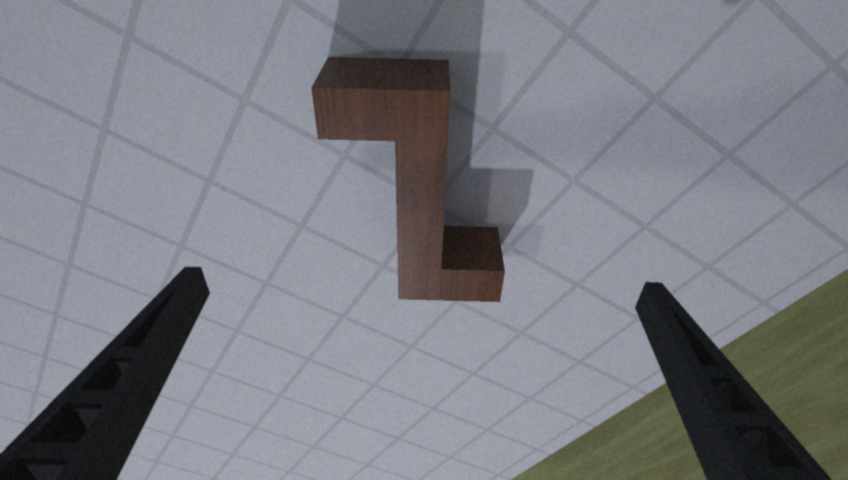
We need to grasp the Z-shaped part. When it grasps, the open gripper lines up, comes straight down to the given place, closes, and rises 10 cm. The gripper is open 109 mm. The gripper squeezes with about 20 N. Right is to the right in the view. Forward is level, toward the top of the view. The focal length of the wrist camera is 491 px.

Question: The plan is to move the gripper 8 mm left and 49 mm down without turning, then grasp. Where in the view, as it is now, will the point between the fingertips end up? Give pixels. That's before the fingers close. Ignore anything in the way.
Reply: (401, 185)

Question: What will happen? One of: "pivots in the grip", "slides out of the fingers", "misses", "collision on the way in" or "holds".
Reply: holds
